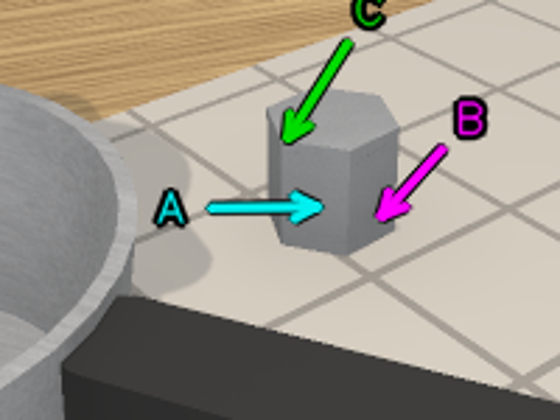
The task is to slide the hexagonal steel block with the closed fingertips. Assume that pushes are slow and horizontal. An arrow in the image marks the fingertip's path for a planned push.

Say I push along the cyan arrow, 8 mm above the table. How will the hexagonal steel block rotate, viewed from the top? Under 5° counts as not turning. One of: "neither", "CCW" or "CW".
CCW
